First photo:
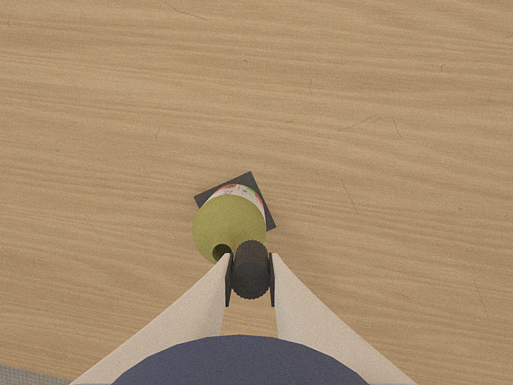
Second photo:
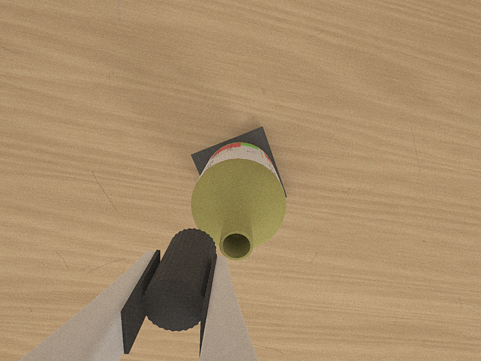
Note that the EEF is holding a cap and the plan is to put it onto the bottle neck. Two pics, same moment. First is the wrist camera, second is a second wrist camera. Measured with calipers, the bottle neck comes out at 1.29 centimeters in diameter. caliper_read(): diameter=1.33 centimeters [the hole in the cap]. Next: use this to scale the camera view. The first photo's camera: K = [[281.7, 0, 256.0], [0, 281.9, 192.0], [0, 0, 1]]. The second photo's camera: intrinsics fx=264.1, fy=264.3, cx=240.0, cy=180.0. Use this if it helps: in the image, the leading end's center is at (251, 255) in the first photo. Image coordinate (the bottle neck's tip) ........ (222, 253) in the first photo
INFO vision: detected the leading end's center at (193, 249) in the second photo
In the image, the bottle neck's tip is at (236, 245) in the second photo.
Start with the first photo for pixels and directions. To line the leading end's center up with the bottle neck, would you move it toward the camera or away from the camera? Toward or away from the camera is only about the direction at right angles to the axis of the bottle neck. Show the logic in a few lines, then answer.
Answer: The first photo: leading end at (251, 255), bottle neck at (222, 253)
The second photo: leading end at (193, 249), bottle neck at (236, 245)
Let g be the gap along the axis, d the offset away from the first photo's camera, and s the offset to the right in the first photo
s ≈ 15.2 mm
In the first photo it looks -3.3 mm out along the axis: 0.38 g + 0.92 d - 0.12 s = -3.3
In the second photo it looks 1.9 mm out along the axis: 0.52 g - 0.84 d - 0.17 s = 1.9
Solving: g = 3.6 mm, d = -3.1 mm
Answer: away
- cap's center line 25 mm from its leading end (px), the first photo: (250, 278)
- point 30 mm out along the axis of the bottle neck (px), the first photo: (213, 280)
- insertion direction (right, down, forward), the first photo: [0.00, -0.16, 0.99]
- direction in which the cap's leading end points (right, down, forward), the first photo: [0.00, -0.16, 0.99]
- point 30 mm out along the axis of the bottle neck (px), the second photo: (233, 305)
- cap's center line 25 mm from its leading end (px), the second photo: (176, 299)
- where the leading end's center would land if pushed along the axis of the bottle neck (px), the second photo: (194, 243)
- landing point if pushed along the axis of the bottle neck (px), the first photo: (251, 252)
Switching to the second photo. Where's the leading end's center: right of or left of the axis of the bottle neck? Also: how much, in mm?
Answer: left, 15.4 mm
